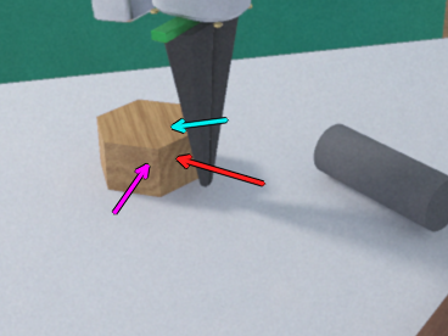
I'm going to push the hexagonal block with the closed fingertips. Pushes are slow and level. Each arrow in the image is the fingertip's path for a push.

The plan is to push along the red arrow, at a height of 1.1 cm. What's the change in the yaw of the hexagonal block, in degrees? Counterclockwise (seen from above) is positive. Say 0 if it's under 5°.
9
